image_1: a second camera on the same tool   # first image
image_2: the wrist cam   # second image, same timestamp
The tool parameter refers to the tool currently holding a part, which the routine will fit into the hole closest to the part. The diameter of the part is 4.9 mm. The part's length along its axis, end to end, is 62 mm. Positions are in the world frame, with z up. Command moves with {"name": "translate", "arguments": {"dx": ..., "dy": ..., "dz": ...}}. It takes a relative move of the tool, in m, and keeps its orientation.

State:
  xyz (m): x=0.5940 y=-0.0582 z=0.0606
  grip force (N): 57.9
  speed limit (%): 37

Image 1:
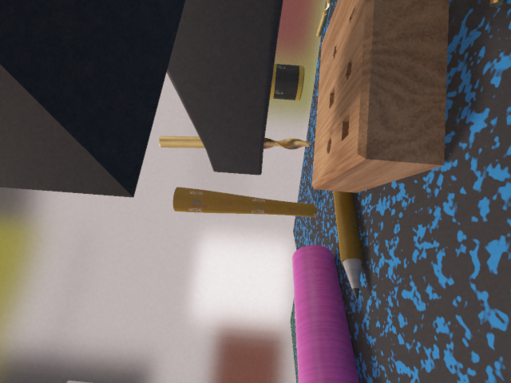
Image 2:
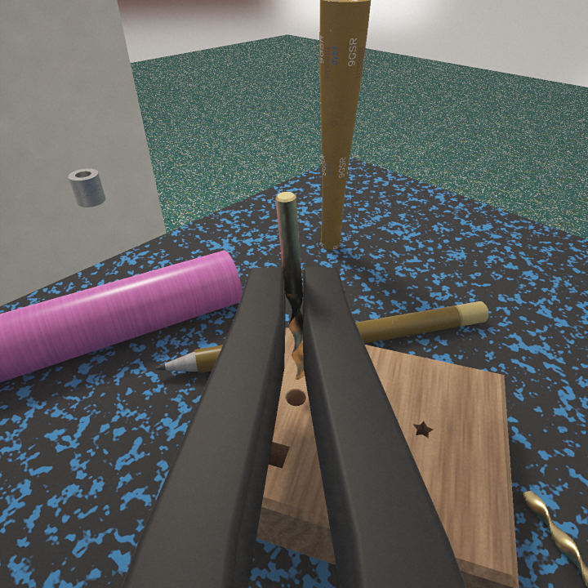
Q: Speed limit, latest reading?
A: 37%
